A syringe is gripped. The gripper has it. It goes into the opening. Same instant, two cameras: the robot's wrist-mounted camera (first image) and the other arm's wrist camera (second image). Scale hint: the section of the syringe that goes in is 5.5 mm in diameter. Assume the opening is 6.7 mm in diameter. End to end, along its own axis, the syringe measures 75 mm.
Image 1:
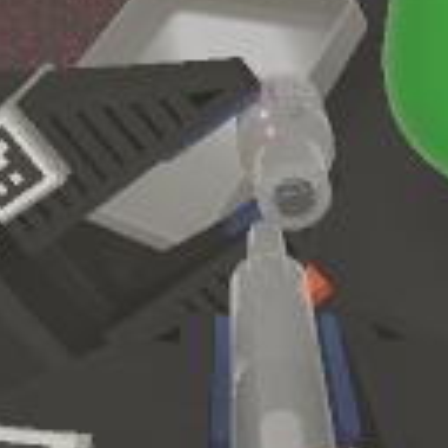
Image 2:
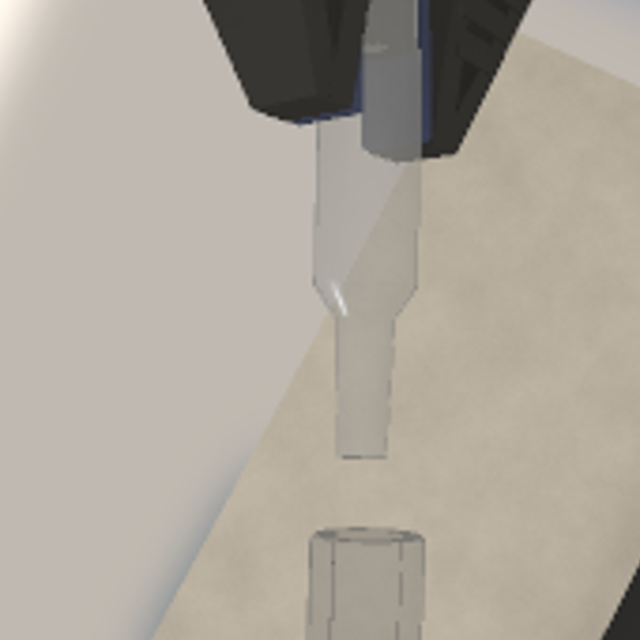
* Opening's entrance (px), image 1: (294, 197)
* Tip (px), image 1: (265, 233)
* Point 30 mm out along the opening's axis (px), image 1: (311, 295)
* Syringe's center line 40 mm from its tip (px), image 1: (278, 397)
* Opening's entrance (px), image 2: (367, 535)
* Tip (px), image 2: (361, 457)
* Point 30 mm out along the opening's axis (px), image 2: (375, 225)
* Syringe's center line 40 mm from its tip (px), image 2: (369, 34)
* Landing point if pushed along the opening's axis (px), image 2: (359, 542)
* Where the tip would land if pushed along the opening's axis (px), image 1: (263, 211)

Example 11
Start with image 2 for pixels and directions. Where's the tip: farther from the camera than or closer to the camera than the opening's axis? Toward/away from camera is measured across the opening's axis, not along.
Closer

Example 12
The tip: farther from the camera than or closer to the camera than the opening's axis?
Closer

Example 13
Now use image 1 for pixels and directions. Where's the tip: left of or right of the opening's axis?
Left

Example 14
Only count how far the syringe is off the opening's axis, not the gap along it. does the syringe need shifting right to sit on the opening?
yes
